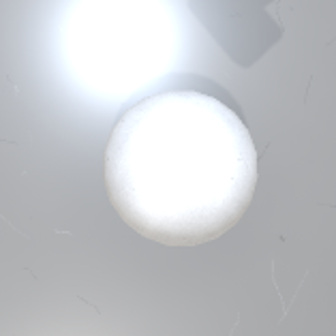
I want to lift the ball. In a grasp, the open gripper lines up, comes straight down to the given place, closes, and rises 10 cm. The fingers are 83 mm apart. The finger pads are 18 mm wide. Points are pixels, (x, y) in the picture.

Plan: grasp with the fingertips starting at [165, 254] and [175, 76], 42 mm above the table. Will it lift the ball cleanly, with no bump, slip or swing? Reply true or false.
true
